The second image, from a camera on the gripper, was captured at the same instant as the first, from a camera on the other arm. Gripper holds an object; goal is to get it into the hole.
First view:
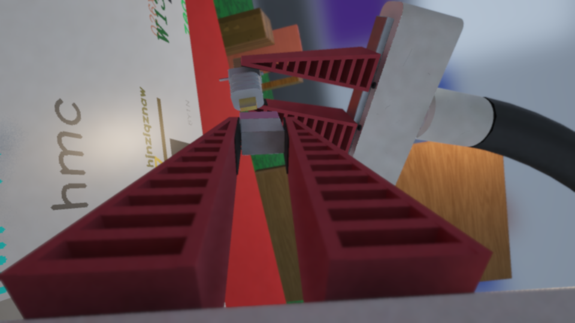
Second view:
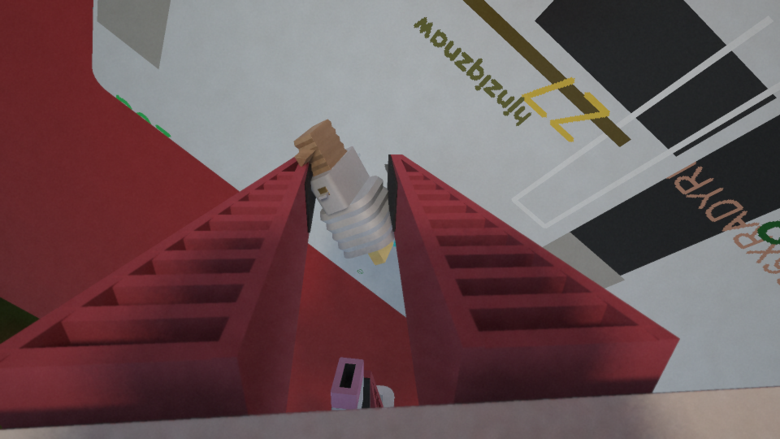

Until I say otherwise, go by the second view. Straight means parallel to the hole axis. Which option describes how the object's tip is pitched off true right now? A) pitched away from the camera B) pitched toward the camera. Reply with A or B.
B
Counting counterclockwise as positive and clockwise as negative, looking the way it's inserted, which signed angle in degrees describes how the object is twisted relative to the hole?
-10°
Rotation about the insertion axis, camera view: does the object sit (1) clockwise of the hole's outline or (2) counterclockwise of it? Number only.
1
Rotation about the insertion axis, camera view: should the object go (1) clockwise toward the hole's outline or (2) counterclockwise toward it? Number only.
2
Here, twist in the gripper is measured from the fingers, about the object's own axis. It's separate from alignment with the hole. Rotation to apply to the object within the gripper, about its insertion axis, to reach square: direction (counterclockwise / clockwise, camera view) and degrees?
counterclockwise, 23°
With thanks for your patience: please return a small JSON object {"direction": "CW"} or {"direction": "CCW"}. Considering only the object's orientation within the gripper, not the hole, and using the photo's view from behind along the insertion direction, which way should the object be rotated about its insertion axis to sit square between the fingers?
{"direction": "CCW"}
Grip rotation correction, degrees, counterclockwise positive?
+23°
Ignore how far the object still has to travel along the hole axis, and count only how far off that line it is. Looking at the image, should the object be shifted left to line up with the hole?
Yes
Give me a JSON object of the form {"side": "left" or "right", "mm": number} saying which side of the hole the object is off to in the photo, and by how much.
{"side": "right", "mm": 13.3}
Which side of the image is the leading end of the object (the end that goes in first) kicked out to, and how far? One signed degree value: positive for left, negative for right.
-29°
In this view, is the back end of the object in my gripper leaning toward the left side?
Yes
